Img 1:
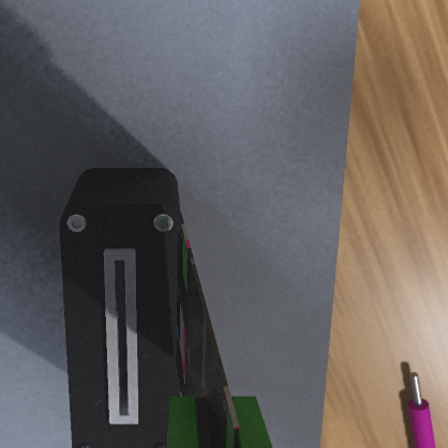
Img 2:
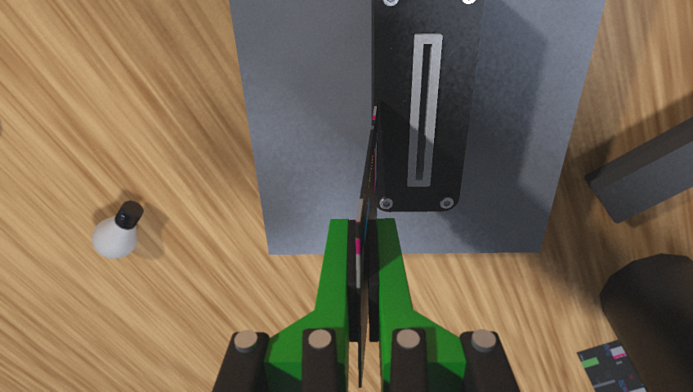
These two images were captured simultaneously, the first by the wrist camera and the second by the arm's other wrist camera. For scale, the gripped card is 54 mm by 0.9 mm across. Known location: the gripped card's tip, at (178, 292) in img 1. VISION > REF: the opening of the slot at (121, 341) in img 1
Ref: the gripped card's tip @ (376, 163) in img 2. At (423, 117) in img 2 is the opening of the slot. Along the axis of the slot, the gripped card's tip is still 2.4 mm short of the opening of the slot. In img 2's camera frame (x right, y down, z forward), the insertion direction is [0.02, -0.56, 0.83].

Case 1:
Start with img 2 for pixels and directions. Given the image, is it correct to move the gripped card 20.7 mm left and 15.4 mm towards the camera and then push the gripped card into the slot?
Not yet. That move goes the wrong way. Tilt the gripped card's rear end 3.8° right and 5.4° away from the camera, pivoting on its tip. Shift the gripped card 20.7 mm right and 15.4 mm towards the camera. Then guide it straight in.
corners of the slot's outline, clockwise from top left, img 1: (114, 260), (124, 260), (128, 415), (119, 415)
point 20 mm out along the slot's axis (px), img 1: (117, 378)
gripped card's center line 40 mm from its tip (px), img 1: (196, 378)
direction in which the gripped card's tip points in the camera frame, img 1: [-0.07, -0.38, 0.92]
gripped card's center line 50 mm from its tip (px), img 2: (368, 233)
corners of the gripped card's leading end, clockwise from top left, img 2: (375, 102), (378, 102), (376, 217), (374, 217)
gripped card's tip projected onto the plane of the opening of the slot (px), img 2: (376, 160)
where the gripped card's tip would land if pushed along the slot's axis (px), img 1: (178, 288)
